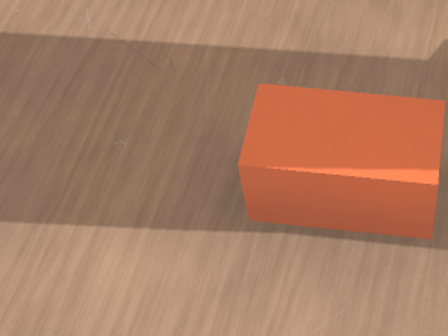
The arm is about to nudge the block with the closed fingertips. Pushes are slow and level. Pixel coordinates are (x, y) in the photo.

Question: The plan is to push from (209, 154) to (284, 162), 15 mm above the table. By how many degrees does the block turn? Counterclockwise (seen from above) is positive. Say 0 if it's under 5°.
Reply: 0

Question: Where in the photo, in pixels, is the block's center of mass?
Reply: (345, 161)

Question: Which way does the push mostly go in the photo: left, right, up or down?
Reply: right
